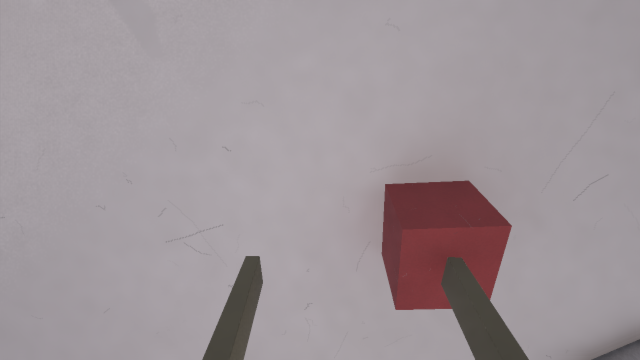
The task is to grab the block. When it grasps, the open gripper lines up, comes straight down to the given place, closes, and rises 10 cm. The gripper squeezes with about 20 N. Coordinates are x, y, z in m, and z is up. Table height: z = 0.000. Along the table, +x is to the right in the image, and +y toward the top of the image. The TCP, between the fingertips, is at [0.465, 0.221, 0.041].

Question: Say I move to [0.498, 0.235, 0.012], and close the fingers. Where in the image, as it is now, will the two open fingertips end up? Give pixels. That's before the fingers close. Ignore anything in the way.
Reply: [345, 200] and [502, 200]

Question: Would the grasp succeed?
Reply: Yes.

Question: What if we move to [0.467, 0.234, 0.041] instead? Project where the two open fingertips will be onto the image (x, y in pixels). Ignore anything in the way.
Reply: [262, 244] and [454, 245]

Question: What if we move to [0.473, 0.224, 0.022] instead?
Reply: [288, 234] and [448, 235]

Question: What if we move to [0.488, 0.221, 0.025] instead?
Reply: [321, 243] and [484, 244]

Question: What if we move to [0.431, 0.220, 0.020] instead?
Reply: [193, 236] and [348, 237]

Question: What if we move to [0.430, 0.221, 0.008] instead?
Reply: [203, 219] and [346, 220]
